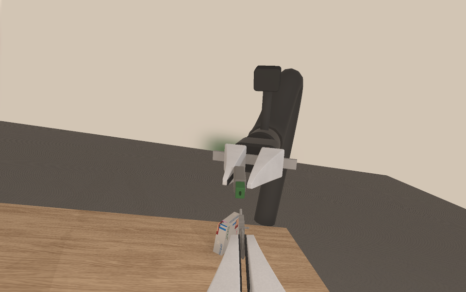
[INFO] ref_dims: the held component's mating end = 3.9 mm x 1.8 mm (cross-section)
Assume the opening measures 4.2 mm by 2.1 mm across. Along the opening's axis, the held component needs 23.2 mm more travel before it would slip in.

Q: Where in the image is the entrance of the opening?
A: (240, 193)
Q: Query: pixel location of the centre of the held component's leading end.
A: (240, 210)
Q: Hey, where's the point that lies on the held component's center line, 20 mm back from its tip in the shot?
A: (241, 228)
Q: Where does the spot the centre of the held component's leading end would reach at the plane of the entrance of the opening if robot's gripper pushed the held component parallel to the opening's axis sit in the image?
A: (240, 194)
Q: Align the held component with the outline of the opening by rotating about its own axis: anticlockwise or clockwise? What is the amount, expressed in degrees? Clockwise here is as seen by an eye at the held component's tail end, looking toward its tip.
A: Can't tell exactly from this view: probably between 27.0 degrees clockwise and 28.0 degrees anticlockwise. I'd look again from closer, or from another side.
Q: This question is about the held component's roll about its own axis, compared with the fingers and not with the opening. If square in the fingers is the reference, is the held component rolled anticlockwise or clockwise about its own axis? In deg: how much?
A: Unclear from this view: somewhere between 24.0 degrees clockwise and 32.0 degrees anticlockwise. I'd look again from closer, or from another side.
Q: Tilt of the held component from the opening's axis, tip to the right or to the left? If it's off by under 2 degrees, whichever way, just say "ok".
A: ok
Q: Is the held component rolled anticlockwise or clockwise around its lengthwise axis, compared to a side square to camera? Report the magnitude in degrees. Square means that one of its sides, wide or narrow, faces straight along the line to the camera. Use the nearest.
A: Hard to tell from this view: probably between 27.0 degrees clockwise and 29.0 degrees anticlockwise. I'd look again from closer, or from another side.
